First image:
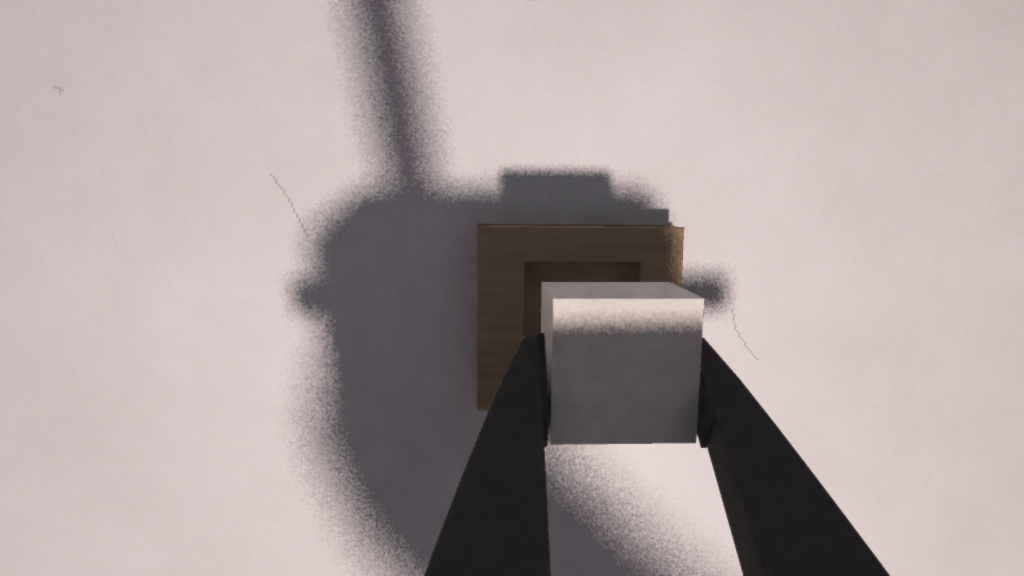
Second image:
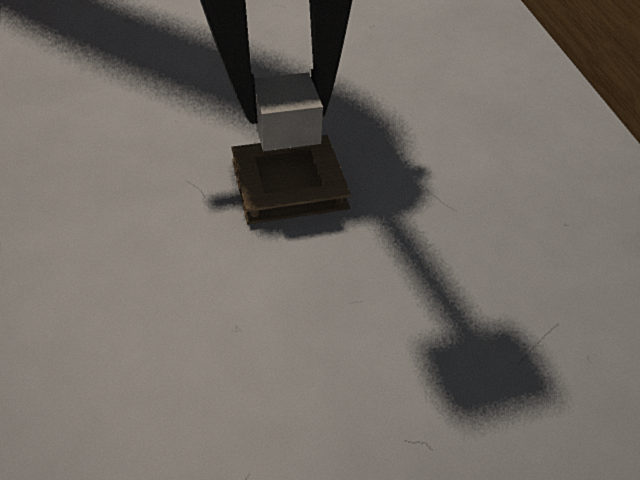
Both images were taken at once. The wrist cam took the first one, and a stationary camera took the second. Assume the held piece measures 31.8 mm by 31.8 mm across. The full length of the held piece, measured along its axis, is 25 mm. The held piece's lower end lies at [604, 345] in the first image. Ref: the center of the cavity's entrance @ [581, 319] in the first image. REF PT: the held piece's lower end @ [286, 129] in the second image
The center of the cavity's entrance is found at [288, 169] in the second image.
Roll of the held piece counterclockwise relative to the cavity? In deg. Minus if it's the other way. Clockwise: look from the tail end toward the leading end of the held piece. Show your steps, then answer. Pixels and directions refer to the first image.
Across its leading end, its midline runs from [540, 345] to [666, 344]
Matched to the cavity, that would run from [540, 345] to [666, 344]
So it's rolled about 0°
So: 0
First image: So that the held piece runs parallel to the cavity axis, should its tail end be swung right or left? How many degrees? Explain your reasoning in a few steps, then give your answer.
Leading end at [604, 345]
20 mm back along its center line: [621, 366]
If it were straight, that would be at [621, 366]
The difference has a component of 0.3 px right
At about 4.53 px/mm, that's 0.3 / 4.53 = 0.1 mm
Its tail end leans asin(0.1 / 20) = 0° that way
So: 0 deg
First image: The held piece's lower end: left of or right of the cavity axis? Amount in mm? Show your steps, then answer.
Leading end at [604, 345], cavity at [581, 319]
Gap along the axis ≈ 29.5 mm
Pushed straight in, it lands at [585, 321]
Its miss has a component of 3.1 px right
Scale that way ≈ 3.37 px/mm
Offset = 3.1 / 3.37 = 0.9 mm
So: right, 0.9 mm
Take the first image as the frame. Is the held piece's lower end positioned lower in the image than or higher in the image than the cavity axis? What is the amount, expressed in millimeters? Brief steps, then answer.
Leading end at [604, 345], cavity at [581, 319]
Gap along the axis ≈ 29.5 mm
Pushed straight in, it lands at [585, 321]
Its miss has a component of 1.5 px down in the image
Scale that way ≈ 3.33 px/mm
Offset = 1.5 / 3.33 = 0.5 mm
So: lower, 0.5 mm
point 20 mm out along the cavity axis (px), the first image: [593, 334]
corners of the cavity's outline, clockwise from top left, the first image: [524, 261], [641, 261], [637, 376], [522, 376]
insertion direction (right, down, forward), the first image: [-0.05, -0.15, 0.99]
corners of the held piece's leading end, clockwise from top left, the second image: [253, 115], [307, 108], [321, 143], [263, 151]
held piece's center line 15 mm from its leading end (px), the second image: [286, 107]
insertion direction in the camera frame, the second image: [-0.04, 0.68, 0.74]
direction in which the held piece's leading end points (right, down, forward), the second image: [-0.03, 0.67, 0.74]
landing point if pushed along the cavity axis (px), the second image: [286, 169]
